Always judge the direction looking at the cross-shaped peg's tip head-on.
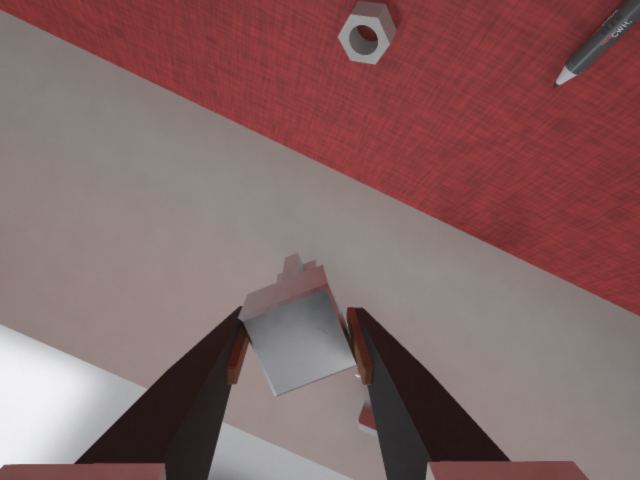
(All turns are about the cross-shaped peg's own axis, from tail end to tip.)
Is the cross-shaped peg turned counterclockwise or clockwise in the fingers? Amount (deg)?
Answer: clockwise, 23°
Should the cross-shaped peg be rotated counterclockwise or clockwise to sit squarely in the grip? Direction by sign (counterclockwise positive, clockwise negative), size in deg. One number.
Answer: 23
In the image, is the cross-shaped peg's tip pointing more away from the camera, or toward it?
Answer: away
